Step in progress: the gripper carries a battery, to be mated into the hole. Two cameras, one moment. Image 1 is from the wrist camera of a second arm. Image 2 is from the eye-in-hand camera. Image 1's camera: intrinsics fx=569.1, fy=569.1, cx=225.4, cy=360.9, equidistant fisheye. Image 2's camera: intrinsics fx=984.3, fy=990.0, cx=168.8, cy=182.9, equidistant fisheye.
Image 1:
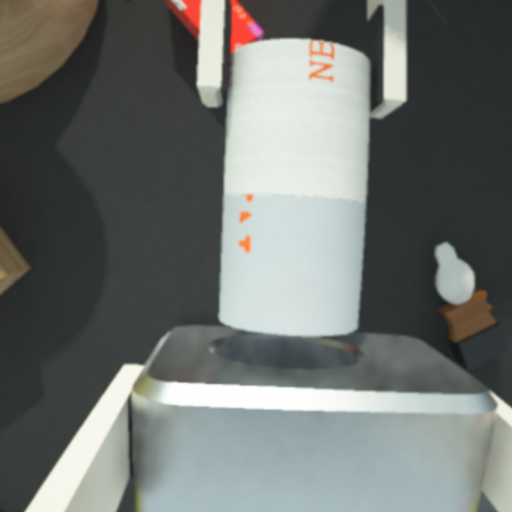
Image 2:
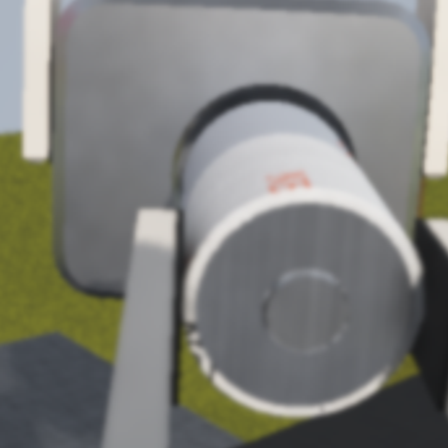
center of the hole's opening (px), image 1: [286, 348]
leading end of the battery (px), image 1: [288, 323]
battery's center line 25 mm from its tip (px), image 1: [295, 189]
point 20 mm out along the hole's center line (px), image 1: [292, 243]
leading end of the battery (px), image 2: [267, 185]
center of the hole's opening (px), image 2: [265, 176]
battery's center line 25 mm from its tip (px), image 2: [283, 235]
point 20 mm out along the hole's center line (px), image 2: [276, 213]
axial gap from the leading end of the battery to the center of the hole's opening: 4.9 mm
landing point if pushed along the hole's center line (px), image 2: [265, 176]
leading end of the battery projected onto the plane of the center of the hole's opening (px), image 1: [286, 348]
